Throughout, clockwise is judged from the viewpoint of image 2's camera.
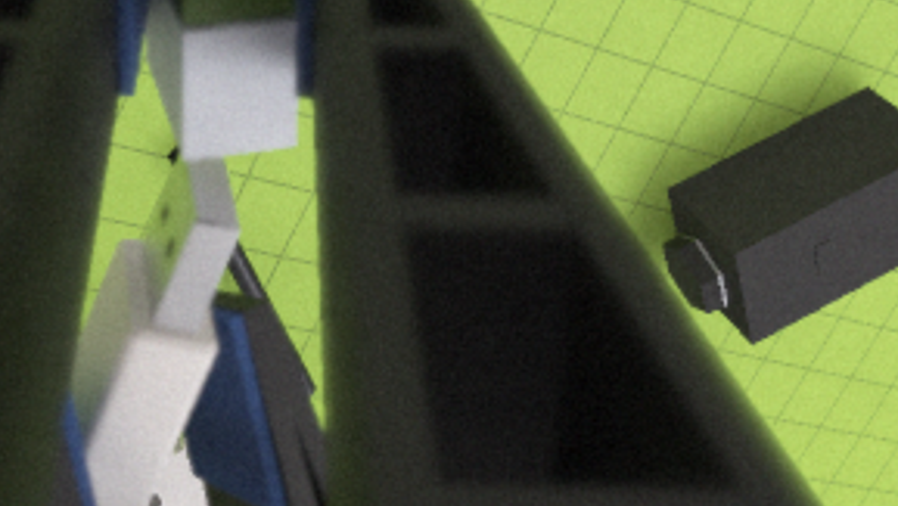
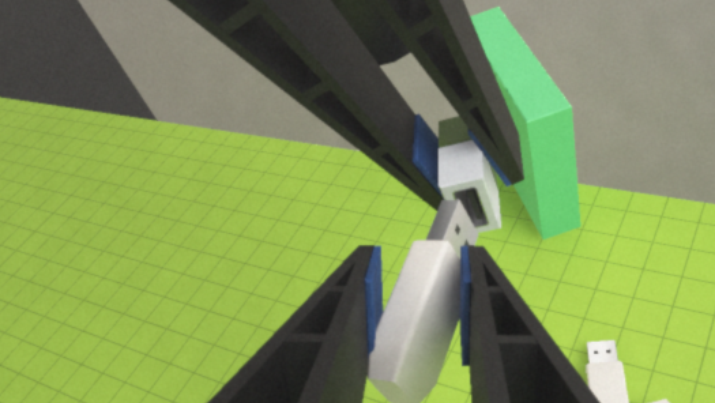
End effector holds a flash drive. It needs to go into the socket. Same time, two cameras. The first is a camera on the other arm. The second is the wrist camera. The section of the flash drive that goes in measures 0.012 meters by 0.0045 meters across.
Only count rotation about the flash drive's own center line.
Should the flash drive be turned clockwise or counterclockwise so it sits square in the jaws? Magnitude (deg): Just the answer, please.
24° clockwise
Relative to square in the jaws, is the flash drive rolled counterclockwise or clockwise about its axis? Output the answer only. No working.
counterclockwise
